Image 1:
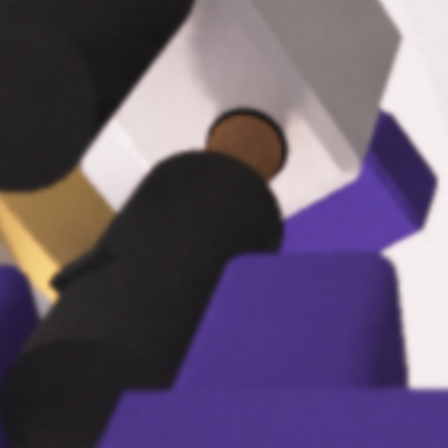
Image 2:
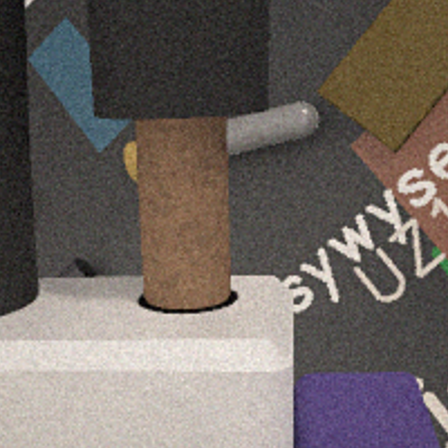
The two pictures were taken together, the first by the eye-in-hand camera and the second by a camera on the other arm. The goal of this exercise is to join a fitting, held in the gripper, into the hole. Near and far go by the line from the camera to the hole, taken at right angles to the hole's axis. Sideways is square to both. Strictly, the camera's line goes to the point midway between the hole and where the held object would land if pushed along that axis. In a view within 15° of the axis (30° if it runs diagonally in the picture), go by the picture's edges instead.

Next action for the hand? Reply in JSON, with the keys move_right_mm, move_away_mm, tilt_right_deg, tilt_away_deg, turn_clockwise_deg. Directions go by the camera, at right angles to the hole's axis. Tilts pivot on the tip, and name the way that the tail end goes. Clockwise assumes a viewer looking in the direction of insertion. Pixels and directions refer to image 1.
{"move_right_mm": 0.0, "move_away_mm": 0.0, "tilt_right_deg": 0, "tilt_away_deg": 0, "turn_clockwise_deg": 0}
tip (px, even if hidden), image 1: (246, 148)
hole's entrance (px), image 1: (246, 147)
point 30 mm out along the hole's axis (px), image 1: (176, 282)
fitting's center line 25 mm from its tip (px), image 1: (189, 256)
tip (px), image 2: (187, 296)
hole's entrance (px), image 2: (187, 297)
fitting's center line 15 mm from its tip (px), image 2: (181, 141)
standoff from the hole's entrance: 0.1 mm
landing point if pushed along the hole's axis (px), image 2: (187, 297)
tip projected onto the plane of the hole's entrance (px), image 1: (246, 147)
